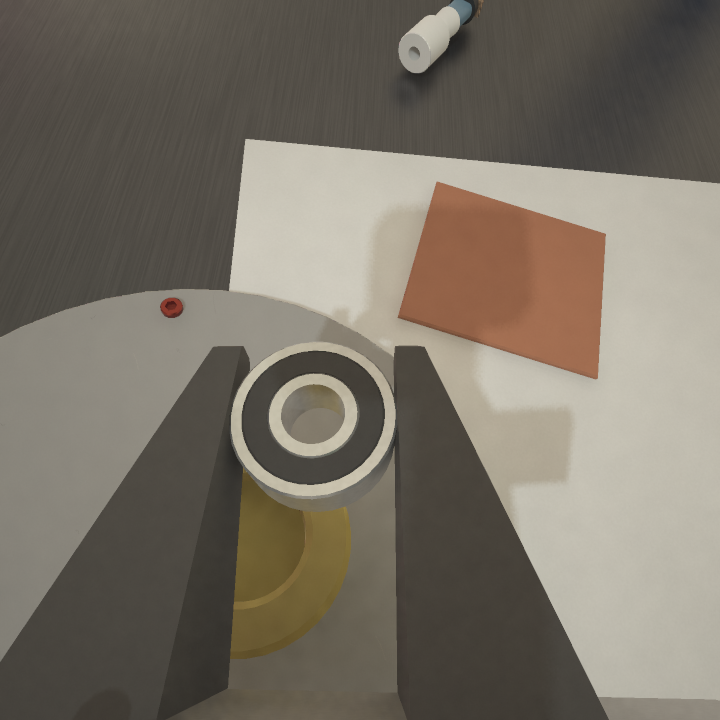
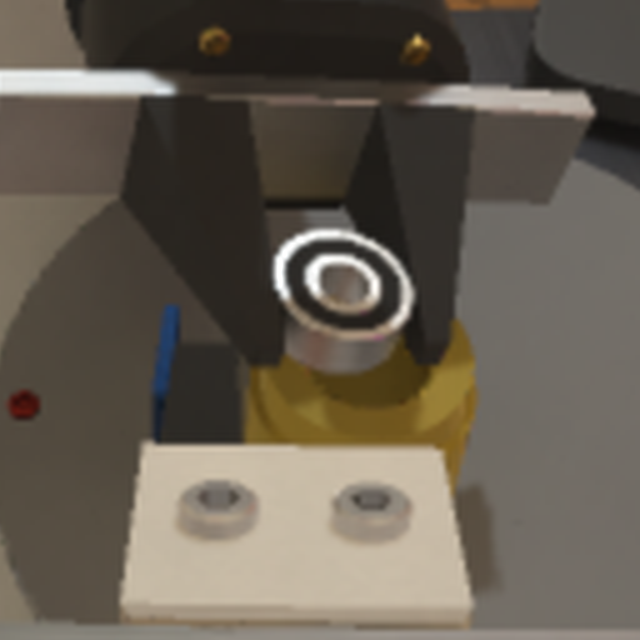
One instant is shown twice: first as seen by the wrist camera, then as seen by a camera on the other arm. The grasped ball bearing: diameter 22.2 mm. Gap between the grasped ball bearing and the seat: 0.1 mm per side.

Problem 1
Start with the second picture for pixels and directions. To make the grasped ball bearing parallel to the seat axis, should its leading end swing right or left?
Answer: Right
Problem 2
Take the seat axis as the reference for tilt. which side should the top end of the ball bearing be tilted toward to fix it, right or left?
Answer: left
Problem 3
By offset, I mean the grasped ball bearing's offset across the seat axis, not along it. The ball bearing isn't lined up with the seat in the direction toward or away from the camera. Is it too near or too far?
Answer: Too near
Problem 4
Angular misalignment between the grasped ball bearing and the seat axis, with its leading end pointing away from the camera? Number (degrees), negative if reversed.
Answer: -1
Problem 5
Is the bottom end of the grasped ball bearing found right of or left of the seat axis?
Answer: Left
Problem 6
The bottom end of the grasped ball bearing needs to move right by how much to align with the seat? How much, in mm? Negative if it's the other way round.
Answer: 7
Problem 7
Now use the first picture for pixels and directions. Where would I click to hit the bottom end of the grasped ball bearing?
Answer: [319, 434]
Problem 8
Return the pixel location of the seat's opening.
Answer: [244, 533]
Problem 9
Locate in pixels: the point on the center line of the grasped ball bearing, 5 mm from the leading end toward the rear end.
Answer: [315, 422]
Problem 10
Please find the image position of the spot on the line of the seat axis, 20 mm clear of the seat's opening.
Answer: [232, 516]
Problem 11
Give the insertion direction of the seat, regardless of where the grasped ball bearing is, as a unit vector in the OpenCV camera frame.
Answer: [-0.13, 0.42, 0.90]
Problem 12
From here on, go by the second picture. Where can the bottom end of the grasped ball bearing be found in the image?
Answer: [330, 317]
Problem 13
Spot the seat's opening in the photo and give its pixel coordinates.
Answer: [369, 352]
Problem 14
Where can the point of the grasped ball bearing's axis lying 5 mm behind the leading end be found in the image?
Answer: [338, 296]
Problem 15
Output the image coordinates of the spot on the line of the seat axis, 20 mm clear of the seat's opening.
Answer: [382, 276]
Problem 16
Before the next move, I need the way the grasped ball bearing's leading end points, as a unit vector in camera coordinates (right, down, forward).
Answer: [-0.23, 0.56, 0.80]
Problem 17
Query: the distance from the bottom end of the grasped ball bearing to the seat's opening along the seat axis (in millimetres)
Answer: 25 mm
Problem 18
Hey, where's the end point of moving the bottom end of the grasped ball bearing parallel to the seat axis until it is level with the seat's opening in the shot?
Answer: [318, 411]
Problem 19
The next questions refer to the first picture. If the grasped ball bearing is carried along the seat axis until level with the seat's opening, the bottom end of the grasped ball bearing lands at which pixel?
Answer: [311, 473]
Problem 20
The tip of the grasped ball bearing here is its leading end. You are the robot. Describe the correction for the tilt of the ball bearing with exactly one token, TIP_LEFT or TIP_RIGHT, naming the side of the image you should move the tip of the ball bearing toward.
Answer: TIP_LEFT
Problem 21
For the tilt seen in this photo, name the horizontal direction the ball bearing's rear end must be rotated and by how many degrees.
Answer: Right, 9°
